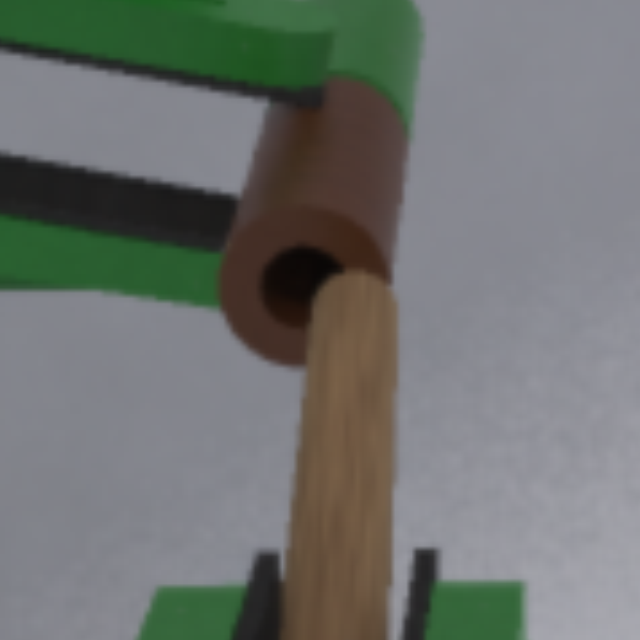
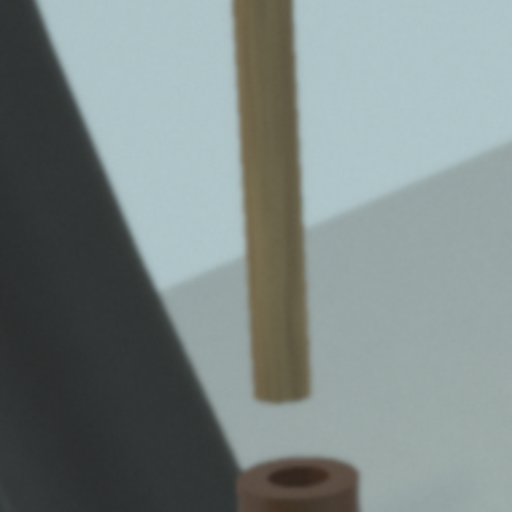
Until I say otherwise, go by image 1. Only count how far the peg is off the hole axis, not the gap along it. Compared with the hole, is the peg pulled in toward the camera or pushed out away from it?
Pulled in
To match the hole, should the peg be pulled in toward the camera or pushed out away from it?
Pushed out
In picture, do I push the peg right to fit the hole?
No
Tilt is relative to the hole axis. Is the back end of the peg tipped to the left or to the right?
right
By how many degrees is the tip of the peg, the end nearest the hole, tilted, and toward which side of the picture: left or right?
2° to the left
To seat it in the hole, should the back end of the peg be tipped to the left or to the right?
left
